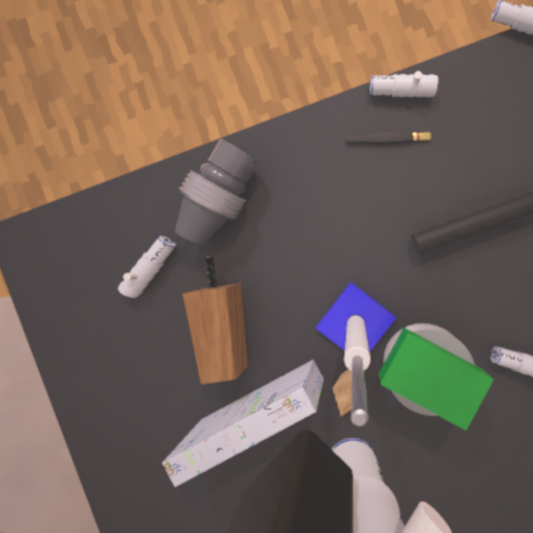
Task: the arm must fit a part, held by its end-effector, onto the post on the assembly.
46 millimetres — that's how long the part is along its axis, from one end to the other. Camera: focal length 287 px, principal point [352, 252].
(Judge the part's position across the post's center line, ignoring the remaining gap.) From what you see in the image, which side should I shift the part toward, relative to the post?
The right

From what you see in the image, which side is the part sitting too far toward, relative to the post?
The left

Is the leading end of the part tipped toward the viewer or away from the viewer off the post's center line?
away

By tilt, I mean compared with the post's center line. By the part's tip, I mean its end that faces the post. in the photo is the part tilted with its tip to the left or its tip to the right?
left

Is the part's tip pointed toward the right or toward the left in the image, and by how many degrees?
Toward the left, 6°
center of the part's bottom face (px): [351, 465]
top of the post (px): [359, 419]
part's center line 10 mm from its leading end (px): [356, 496]
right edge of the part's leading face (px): [376, 463]
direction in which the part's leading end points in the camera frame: [-0.10, 0.14, 0.99]
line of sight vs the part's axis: 29 degrees
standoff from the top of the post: 22.1 mm
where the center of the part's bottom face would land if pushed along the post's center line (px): [351, 411]
